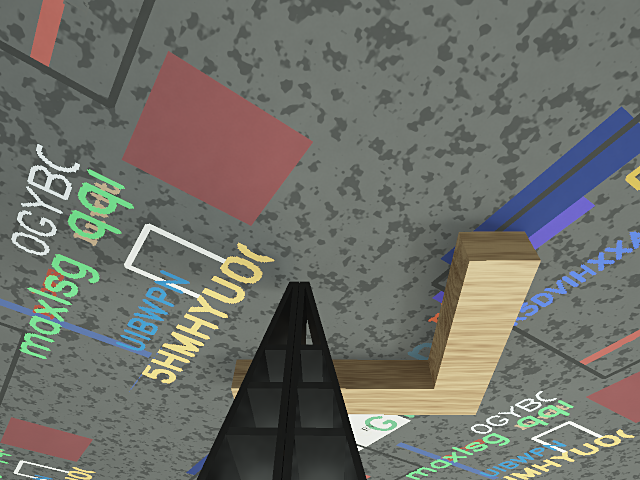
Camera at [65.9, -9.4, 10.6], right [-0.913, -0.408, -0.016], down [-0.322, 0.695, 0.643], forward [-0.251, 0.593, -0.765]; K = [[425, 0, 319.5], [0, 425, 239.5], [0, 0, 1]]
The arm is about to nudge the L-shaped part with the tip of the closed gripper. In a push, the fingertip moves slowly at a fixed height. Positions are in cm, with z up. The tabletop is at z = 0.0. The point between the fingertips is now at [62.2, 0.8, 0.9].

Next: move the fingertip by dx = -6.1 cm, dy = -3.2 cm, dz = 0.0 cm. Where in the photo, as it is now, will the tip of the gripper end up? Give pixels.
[508, 292]

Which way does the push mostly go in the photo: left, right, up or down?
right

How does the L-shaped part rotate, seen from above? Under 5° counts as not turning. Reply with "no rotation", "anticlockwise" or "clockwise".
clockwise
